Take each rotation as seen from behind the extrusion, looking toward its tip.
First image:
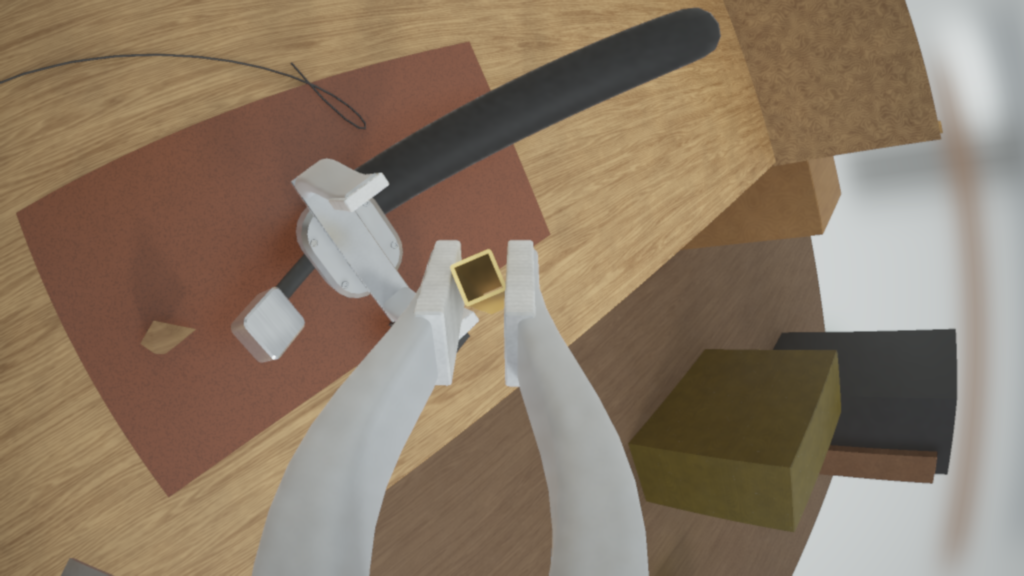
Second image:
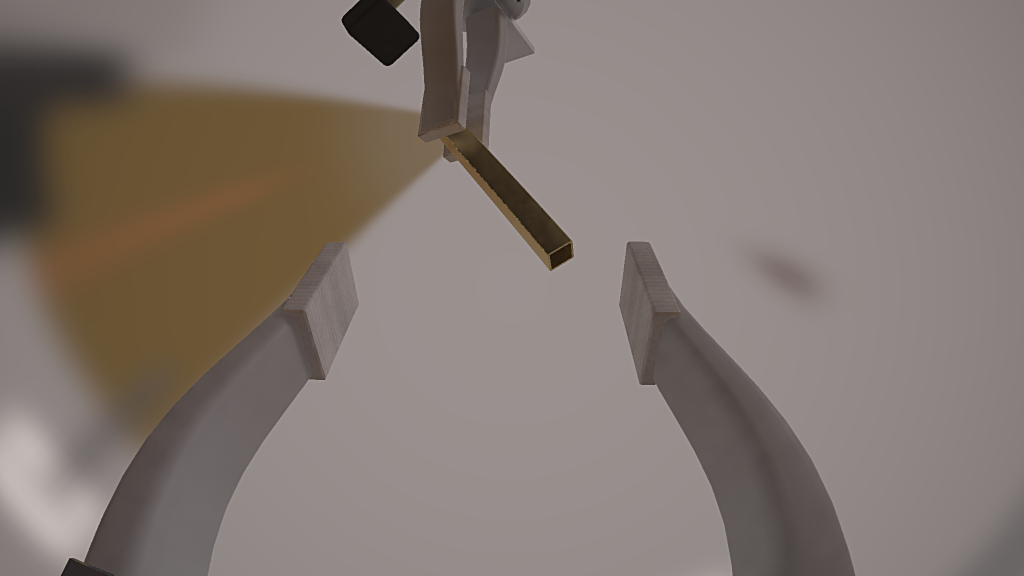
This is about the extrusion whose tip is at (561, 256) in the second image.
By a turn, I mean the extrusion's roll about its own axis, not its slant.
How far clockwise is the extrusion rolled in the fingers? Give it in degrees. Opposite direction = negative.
-23
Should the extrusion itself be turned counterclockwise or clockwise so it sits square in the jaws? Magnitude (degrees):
23° clockwise
